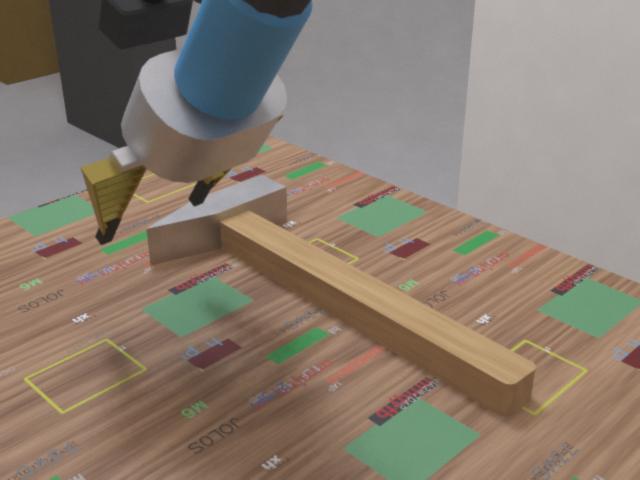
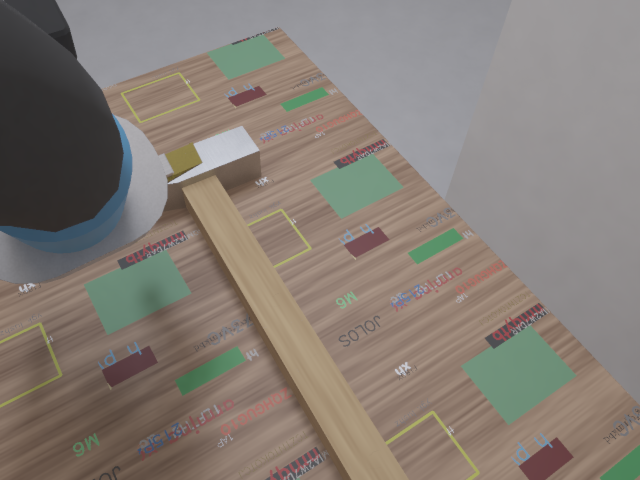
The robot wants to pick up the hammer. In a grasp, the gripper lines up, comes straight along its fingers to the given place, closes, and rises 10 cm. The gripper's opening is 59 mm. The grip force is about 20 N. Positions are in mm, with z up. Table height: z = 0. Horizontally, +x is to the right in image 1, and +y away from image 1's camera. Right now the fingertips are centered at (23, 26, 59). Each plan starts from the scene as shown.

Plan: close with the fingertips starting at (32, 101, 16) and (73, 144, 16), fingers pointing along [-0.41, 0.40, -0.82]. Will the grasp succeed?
No.

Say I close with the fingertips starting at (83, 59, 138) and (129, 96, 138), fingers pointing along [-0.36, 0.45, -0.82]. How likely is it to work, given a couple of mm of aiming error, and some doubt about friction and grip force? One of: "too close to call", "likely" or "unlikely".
unlikely
